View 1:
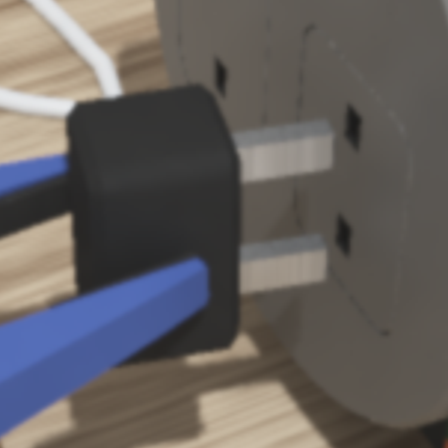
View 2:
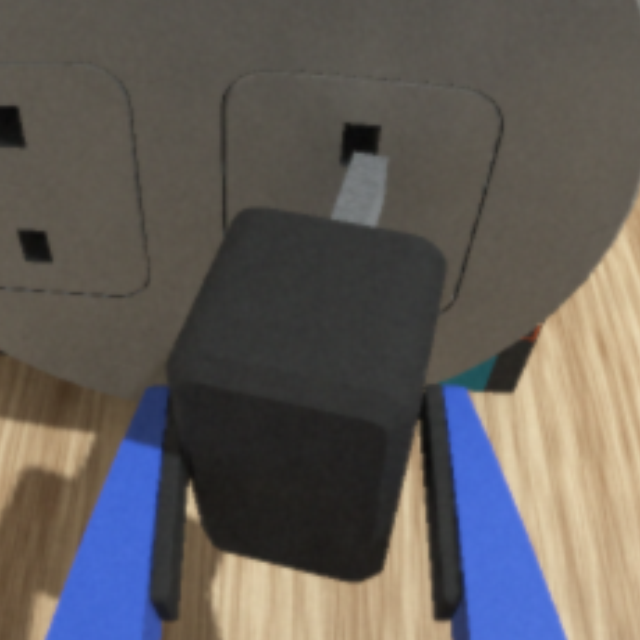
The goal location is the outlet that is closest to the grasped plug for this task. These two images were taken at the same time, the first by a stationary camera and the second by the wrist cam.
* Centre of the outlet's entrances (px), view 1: (348, 183)
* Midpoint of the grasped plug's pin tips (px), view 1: (328, 201)
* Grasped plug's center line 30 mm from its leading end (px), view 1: (138, 230)
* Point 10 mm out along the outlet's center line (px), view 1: (290, 201)
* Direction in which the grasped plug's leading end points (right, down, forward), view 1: [0.98, -0.16, 0.09]
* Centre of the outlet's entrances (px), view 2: (351, 211)
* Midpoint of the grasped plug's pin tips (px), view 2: (365, 238)
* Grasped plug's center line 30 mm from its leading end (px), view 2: (306, 428)
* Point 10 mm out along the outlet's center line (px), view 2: (350, 265)
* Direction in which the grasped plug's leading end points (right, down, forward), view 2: [0.26, -0.75, 0.61]
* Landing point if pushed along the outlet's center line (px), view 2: (365, 215)
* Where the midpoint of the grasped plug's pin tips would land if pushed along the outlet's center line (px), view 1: (353, 193)
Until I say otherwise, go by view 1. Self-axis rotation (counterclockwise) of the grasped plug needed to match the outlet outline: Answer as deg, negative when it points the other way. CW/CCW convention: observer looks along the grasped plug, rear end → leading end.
-3
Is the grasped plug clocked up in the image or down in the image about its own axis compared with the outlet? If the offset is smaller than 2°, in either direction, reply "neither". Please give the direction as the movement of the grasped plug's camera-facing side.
Up
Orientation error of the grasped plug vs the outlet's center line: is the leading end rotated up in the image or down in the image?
Down
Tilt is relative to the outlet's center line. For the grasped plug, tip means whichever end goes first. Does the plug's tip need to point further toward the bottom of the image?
No
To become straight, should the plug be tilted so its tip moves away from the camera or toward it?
It should be tilted so its tip moves away from the camera.
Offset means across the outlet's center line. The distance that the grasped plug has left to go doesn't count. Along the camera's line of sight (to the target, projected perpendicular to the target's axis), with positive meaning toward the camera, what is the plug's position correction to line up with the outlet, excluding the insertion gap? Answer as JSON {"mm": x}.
{"mm": -1}
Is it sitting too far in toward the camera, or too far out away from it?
Too far in toward the camera
